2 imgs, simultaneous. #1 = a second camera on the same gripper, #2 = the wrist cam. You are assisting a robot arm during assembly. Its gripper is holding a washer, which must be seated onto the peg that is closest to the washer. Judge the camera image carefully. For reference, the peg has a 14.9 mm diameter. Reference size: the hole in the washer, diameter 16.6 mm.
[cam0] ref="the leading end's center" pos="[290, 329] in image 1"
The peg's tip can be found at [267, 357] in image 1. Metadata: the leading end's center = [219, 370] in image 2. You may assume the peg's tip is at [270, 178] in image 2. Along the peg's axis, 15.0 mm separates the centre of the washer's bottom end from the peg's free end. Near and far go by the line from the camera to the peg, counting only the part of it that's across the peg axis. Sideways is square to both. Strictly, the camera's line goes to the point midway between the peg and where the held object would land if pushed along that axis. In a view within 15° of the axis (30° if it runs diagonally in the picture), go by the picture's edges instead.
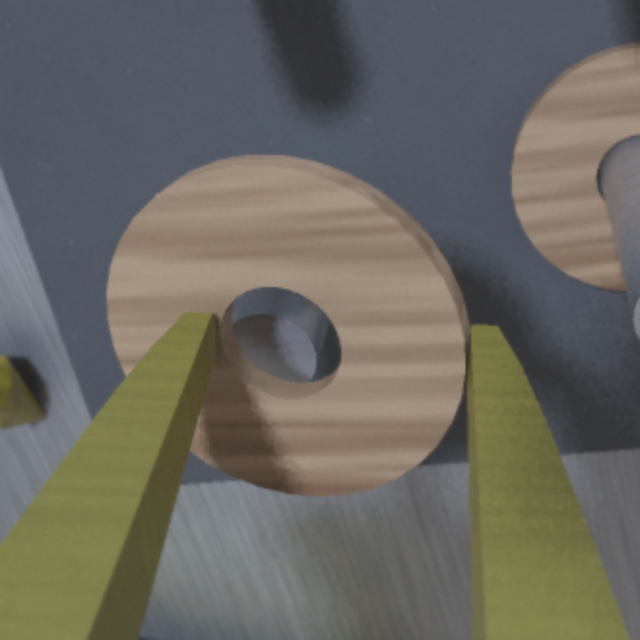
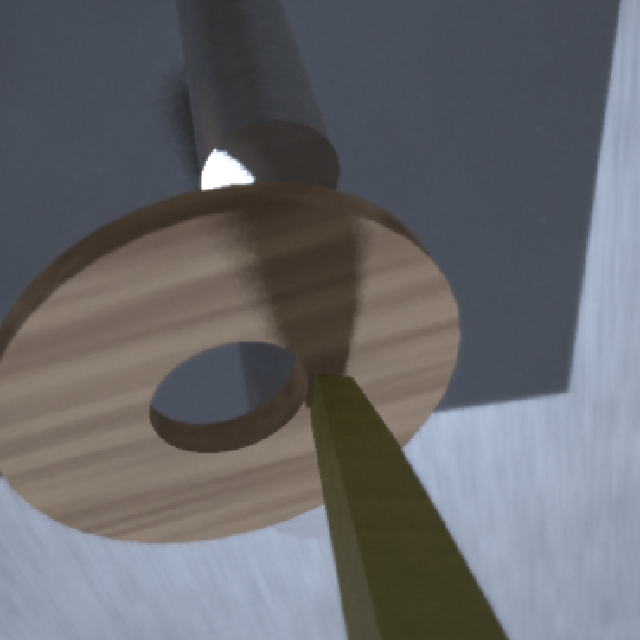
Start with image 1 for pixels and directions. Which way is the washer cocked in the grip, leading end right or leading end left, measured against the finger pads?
Right
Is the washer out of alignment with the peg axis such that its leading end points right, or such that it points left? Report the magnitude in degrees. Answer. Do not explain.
8° right
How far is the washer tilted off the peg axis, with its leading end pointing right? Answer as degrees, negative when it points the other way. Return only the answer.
8
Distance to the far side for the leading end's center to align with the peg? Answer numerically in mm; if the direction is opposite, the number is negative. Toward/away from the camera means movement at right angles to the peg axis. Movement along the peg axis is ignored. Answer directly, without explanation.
15.1
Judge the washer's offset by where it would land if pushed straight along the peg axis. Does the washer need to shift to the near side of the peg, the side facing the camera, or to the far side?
far
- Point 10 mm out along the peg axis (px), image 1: [254, 392]
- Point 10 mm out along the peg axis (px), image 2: [285, 237]
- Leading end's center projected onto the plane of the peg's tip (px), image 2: [206, 275]
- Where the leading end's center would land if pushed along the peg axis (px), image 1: [308, 279]
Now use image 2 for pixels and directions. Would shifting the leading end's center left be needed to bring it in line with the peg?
No
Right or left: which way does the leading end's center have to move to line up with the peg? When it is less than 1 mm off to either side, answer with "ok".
Right
